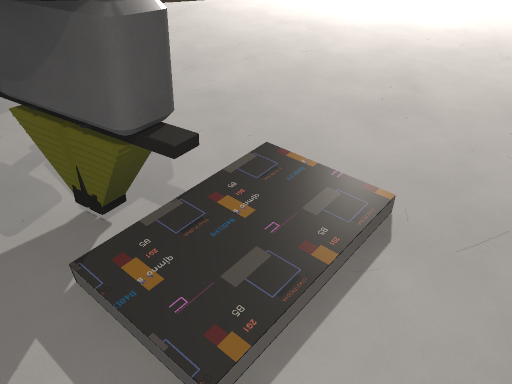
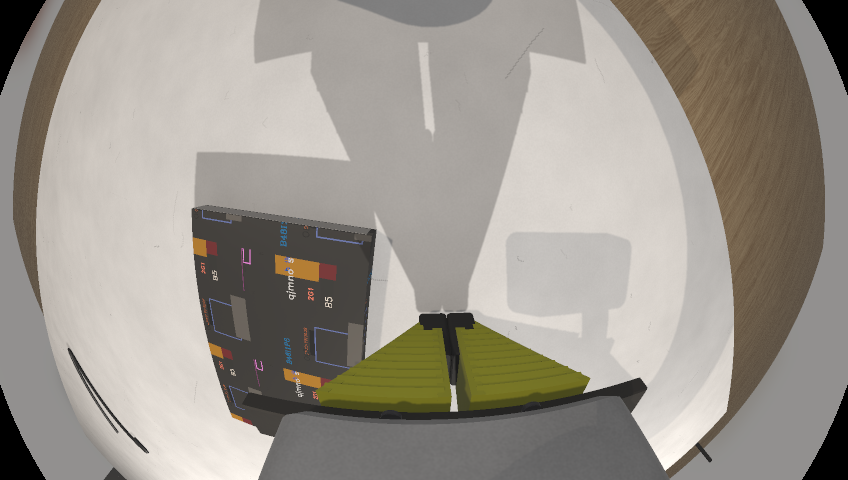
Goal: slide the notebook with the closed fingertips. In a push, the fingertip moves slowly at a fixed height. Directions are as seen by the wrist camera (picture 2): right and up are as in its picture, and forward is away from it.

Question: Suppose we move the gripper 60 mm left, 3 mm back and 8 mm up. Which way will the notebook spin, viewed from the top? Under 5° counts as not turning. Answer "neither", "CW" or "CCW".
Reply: CCW

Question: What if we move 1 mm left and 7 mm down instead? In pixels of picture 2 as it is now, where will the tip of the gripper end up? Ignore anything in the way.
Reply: [442, 345]
